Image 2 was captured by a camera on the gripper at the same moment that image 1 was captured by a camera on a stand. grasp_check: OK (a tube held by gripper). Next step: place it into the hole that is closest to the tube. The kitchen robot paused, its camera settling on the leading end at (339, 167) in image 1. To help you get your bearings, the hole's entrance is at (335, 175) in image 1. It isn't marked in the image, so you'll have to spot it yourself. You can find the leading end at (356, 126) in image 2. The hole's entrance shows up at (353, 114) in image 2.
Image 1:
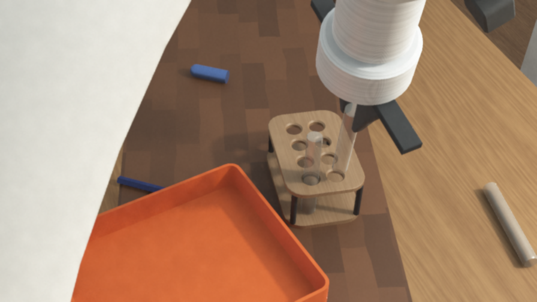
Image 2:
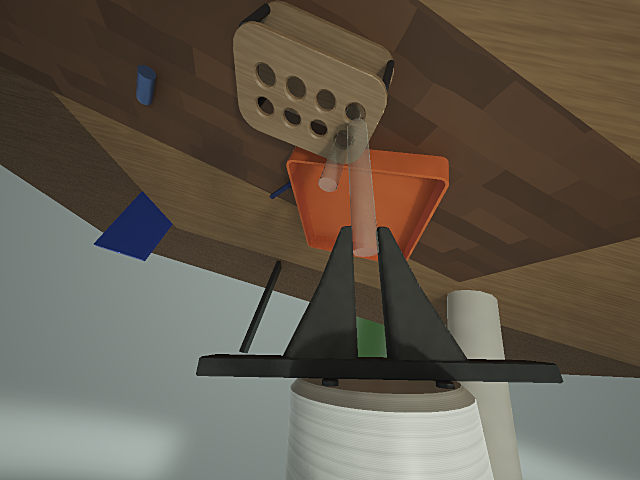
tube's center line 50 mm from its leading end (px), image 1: (347, 134)
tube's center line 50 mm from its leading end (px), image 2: (361, 195)
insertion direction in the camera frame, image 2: [0.27, -0.83, 0.49]
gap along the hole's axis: 12.3 mm
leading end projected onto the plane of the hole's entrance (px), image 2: (360, 115)
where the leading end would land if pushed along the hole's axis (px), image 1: (338, 178)
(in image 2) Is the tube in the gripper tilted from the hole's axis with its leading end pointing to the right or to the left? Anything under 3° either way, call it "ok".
left
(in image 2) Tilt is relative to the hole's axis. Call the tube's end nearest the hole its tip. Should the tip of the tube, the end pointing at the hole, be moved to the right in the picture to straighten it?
Yes
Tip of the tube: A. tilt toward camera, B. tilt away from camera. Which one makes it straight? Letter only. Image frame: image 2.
B
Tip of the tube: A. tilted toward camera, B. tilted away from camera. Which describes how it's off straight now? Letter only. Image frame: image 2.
A
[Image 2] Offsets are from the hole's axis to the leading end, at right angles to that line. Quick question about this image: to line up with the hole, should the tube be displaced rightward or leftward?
It should be displaced leftward.
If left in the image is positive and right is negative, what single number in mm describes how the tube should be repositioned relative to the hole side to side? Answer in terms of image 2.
+4.1 mm
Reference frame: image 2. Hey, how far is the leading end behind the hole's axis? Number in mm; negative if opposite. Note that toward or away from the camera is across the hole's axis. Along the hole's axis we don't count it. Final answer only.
-1.1
